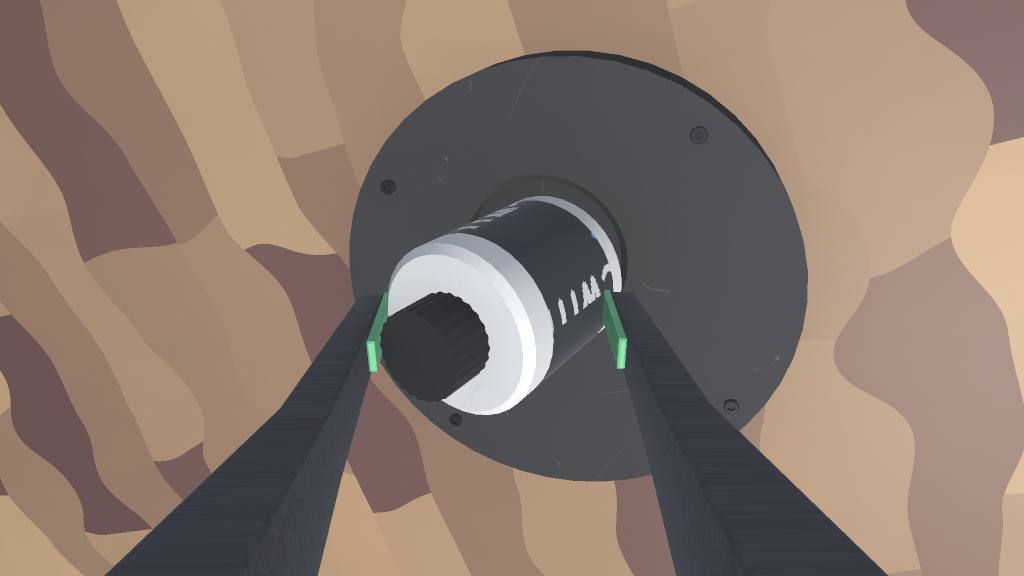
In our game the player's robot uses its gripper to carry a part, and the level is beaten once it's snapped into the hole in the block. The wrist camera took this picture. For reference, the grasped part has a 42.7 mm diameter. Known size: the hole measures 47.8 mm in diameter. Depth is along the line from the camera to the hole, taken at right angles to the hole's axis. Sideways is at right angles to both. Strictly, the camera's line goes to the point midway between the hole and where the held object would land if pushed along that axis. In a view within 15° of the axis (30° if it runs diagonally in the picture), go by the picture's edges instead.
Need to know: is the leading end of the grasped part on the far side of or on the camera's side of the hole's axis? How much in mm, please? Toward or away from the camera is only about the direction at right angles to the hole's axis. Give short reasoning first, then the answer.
Leading end at [554, 268], hole at [539, 260]
Gap along the axis ≈ 11.0 mm
Pushed straight in, it lands at [561, 254]
Its miss has a component of 14.7 px towards the camera
Scale that way ≈ 3.1 px/mm
Offset = 14.7 / 3.1 = 4.7 mm
Final answer: Camera's side, 4.7 mm

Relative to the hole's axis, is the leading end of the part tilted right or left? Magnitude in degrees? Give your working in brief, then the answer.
Leading end at [554, 268]
50 mm back along its center line: [442, 341]
If it were straight, that would be at [511, 357]
The difference has a component of 69.6 px left
At about 4.57 px/mm, that's 69.6 / 4.57 = 15.2 mm
Its back end leans asin(15.2 / 50) = 18° that way, so its leading end points right
Final answer: Right, 18 degrees

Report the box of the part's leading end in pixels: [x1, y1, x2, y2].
[497, 201, 617, 332]

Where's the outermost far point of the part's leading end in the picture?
[530, 318]

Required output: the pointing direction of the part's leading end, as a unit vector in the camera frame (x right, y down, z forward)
[0.55, -0.35, 0.76]

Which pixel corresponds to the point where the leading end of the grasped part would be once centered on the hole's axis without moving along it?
[531, 274]
